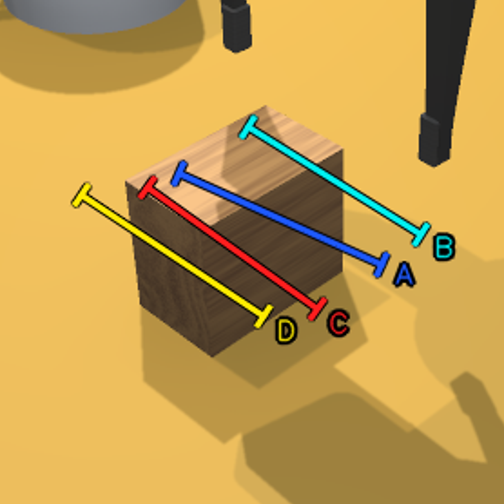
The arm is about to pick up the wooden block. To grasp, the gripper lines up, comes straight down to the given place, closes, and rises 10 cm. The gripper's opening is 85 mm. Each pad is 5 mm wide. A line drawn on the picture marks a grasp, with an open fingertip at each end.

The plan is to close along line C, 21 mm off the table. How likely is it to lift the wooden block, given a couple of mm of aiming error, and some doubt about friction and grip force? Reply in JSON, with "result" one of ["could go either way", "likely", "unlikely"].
{"result": "likely"}
